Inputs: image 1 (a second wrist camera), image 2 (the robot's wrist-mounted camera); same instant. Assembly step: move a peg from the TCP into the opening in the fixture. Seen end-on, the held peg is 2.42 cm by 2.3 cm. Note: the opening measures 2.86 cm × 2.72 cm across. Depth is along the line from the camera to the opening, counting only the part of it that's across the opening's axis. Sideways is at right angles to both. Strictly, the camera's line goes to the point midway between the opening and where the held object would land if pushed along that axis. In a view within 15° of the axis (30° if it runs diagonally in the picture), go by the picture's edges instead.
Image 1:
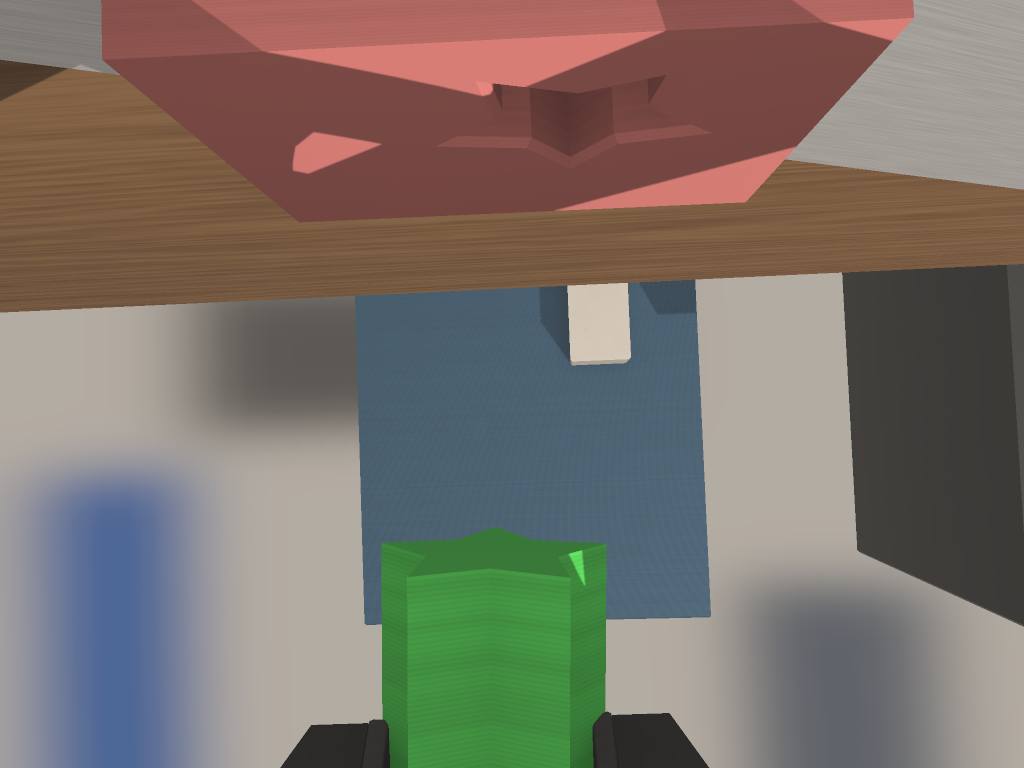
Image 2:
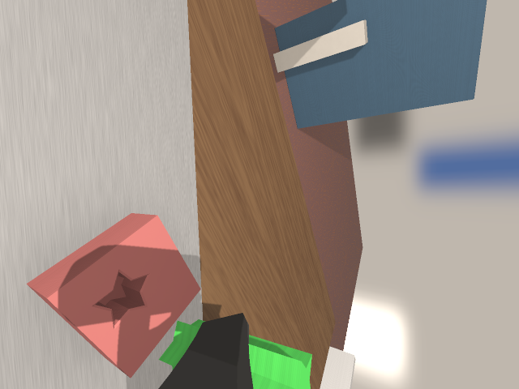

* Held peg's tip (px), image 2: (182, 344)
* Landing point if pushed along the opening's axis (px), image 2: (128, 316)
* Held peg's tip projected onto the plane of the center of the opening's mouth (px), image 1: (476, 113)
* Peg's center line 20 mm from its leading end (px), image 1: (492, 742)
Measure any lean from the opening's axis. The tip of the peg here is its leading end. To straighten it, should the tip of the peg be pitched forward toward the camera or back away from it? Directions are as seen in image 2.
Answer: The tip should be pitched back away from the camera.
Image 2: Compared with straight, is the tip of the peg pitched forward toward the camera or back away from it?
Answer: The tip is pitched forward toward the camera.
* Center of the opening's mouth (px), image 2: (126, 296)
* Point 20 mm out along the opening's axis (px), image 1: (582, 304)
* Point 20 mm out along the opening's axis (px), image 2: (146, 305)
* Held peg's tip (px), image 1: (492, 551)
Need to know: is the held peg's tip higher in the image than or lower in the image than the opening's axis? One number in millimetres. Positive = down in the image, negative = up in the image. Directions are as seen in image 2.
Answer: 8
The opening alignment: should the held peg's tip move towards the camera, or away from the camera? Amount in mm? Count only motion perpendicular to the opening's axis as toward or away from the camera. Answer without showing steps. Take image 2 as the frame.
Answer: Towards, 9 mm
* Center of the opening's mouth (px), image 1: (574, 124)
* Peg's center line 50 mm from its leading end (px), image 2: (284, 384)
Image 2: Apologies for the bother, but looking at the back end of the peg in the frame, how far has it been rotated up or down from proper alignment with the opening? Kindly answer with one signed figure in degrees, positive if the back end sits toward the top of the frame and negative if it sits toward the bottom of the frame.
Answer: +4°
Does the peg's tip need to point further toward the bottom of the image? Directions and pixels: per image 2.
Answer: No
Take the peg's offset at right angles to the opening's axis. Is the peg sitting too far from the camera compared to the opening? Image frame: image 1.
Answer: No
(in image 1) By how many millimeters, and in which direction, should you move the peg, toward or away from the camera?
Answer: 5 mm away from the camera
